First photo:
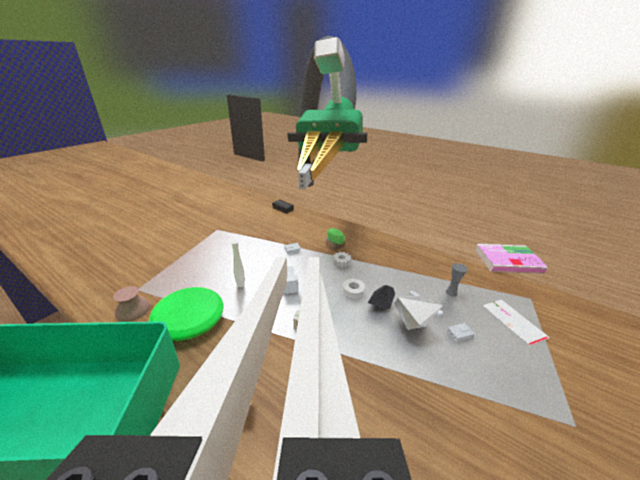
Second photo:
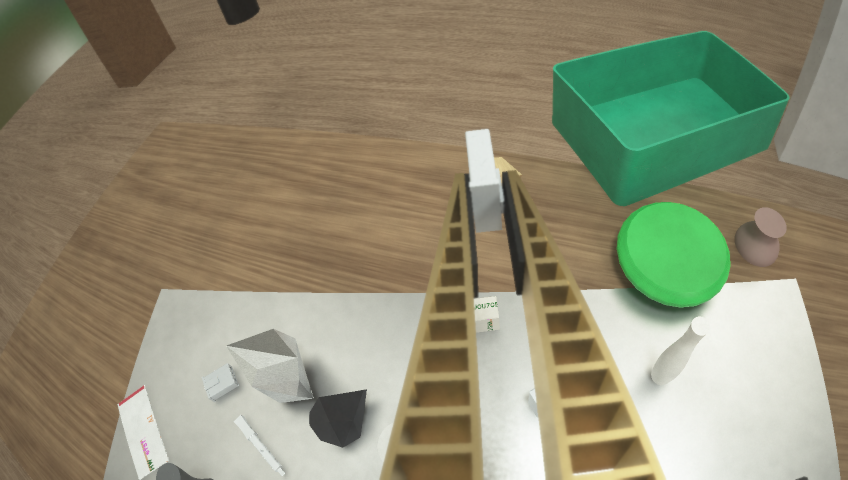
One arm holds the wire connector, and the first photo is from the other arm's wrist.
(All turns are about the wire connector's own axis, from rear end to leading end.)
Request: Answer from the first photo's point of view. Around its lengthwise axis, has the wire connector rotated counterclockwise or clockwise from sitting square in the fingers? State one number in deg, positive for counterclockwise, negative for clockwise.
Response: -4
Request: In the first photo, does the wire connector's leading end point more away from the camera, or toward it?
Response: toward
